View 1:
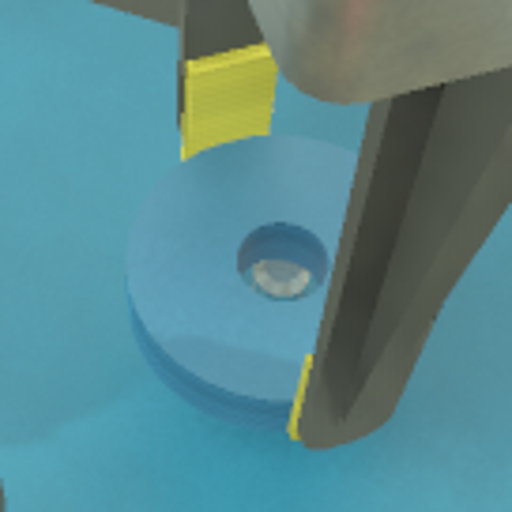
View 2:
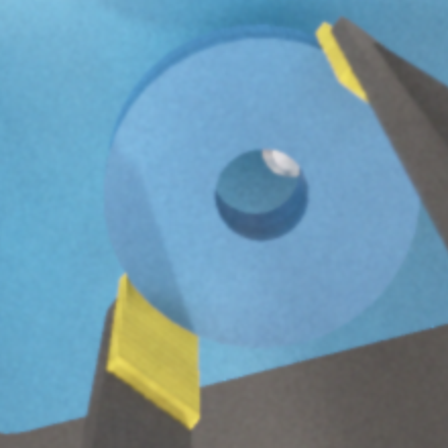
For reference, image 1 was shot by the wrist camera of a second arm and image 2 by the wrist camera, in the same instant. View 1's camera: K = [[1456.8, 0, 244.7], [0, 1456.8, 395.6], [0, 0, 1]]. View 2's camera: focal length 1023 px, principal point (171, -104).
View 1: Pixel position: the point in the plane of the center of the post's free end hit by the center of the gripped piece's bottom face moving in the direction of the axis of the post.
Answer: (277, 300)
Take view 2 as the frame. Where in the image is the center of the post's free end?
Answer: (291, 152)
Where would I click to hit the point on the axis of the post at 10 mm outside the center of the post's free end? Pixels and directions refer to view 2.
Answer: (299, 179)
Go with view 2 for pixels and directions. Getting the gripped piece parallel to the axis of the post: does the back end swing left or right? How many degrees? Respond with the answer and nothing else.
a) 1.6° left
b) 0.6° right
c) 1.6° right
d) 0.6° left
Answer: a
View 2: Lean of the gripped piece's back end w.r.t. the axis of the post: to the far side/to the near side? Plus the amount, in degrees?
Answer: 1.3° to the near side
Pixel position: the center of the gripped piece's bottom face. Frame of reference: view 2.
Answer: (255, 170)
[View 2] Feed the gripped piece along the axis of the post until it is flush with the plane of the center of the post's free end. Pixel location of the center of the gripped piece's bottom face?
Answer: (254, 168)
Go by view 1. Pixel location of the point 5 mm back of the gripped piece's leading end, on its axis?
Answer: (280, 278)
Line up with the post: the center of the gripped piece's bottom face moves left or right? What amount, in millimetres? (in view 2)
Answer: 5.5 mm right
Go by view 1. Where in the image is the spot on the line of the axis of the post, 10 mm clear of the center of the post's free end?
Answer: (289, 228)
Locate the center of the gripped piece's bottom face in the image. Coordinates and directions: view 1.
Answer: (277, 297)
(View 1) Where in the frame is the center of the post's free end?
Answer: (282, 266)
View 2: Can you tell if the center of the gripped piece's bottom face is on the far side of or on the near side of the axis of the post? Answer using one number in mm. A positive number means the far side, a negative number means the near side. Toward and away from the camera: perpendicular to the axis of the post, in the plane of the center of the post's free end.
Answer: 1.0
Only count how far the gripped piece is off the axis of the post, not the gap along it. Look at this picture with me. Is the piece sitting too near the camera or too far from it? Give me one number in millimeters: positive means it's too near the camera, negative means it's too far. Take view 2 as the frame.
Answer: -1.0 mm
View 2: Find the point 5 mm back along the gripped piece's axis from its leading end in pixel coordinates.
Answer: (258, 183)
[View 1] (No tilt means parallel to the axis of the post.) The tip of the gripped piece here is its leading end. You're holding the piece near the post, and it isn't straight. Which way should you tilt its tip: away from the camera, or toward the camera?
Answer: away
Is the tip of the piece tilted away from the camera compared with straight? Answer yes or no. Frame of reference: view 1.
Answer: no
